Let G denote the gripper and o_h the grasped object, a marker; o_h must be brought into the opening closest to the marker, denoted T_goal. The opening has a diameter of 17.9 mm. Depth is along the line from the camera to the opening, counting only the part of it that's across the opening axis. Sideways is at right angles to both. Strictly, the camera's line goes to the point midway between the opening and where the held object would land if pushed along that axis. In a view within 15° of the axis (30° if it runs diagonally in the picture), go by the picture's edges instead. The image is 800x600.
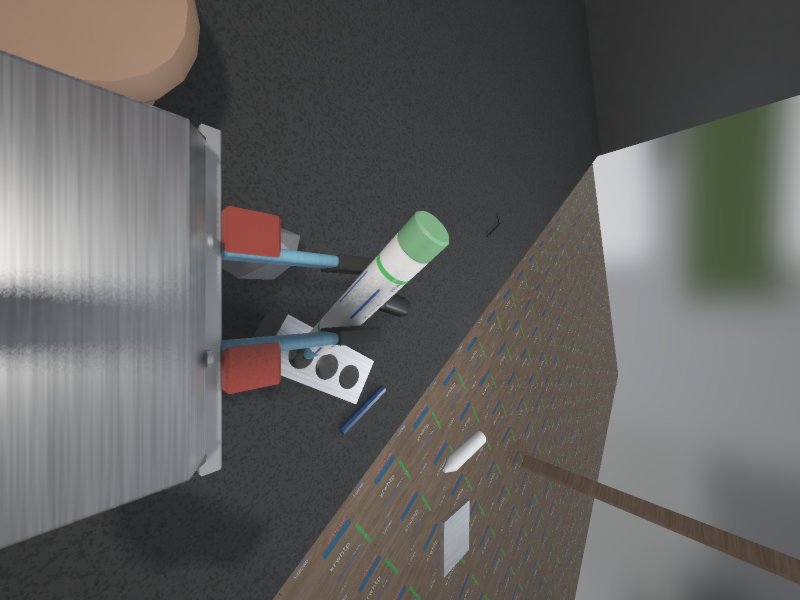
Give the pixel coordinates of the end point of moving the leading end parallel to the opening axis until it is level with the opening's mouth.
(302, 359)
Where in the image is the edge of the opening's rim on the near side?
(289, 351)
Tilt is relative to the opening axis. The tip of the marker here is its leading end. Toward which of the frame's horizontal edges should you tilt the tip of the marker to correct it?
Toward the top edge
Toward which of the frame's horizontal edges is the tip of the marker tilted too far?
Toward the bottom edge
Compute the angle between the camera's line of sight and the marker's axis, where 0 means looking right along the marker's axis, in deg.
31
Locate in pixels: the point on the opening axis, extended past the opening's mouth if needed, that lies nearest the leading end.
(302, 355)
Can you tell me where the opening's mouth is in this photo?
(301, 355)
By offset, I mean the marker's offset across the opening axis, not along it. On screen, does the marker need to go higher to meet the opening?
Yes
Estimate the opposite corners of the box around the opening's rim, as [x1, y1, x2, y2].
[288, 341, 314, 369]
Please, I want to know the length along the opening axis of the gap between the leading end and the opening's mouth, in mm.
1.5
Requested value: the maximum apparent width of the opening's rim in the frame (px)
29
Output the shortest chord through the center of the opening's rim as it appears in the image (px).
25
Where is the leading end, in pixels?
(303, 359)
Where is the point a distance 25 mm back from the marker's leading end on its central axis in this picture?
(320, 342)
